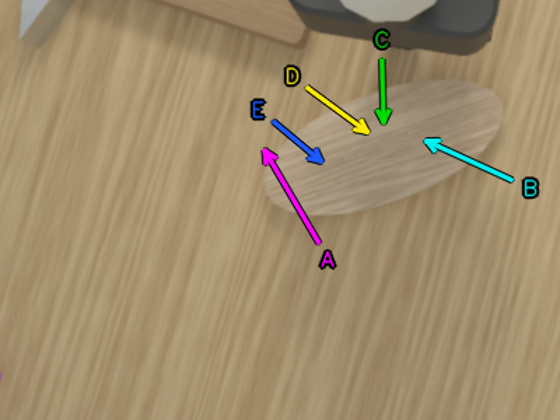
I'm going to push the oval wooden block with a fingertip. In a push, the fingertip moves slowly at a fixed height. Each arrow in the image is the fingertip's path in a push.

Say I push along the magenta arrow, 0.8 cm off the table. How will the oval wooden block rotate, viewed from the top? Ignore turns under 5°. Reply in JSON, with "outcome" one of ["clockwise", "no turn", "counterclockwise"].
{"outcome": "clockwise"}

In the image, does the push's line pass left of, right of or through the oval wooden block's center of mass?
Left of it

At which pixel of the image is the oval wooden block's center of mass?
(384, 147)

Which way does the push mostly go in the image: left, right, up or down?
up

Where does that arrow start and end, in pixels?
From (318, 242) to (264, 150)
